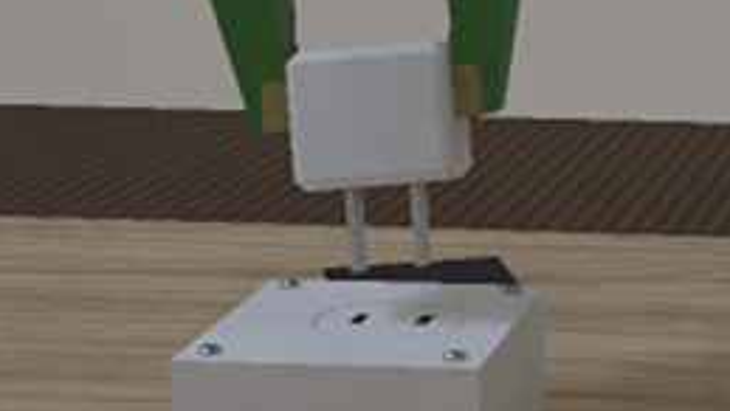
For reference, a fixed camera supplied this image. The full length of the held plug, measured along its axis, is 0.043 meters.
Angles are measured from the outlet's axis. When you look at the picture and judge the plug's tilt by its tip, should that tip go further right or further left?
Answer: The tip should go further left.

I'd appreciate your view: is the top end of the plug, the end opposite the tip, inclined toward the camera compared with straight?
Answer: No

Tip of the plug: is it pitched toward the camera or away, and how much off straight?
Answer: Toward, 11°

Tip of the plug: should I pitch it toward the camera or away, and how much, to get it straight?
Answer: Away, 11°
